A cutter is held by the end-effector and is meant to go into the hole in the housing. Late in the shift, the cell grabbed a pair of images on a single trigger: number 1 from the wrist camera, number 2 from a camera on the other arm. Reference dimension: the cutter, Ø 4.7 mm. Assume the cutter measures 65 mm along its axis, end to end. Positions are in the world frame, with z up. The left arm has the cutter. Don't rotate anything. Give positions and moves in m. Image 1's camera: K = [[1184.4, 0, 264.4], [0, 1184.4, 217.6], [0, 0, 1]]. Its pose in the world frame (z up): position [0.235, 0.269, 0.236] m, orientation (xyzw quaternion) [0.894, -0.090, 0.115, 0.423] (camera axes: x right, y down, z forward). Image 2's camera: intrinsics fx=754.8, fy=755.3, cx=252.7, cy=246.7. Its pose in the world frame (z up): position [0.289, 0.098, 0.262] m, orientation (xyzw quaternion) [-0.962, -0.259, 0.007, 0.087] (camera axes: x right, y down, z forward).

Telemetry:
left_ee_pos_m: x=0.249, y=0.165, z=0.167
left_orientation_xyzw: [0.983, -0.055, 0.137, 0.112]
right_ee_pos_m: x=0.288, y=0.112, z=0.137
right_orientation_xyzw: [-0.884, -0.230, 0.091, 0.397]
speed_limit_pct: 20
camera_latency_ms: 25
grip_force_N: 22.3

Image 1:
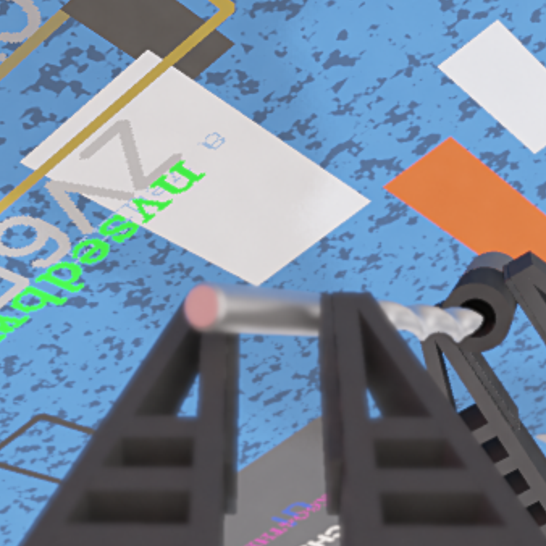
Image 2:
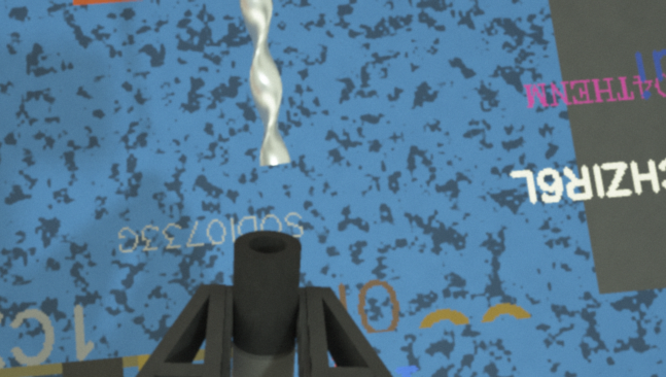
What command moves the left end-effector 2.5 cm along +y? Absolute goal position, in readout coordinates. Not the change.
x=0.249, y=0.190, z=0.167
